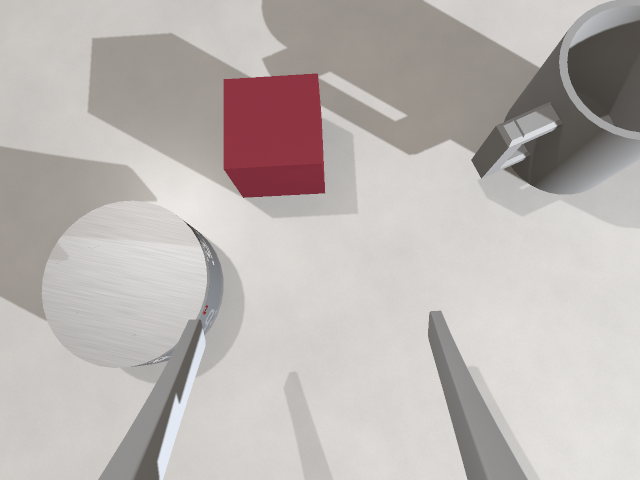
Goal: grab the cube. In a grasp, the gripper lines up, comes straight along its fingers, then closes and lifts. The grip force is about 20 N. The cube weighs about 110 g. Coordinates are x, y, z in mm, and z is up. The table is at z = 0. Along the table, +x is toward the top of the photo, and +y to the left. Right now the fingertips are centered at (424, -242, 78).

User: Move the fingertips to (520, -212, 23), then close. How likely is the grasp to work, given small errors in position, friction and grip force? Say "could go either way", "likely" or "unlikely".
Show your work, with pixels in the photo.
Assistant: Open fingertips: (186, 159) and (347, 152)
Their height above the table: 23 mm
Way in: clear.
The fingers overlap it by 31 mm from their tips.
Width at the pads: 49 mm
Once gripped, the pads press on it head-on.
Weight: about 110 g
Center of mass: (277, 140)
The pads can hold that.
Answer: likely

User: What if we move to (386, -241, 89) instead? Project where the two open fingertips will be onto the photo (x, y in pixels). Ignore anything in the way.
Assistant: (187, 439) and (436, 433)

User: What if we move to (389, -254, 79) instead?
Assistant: (230, 424) and (466, 418)
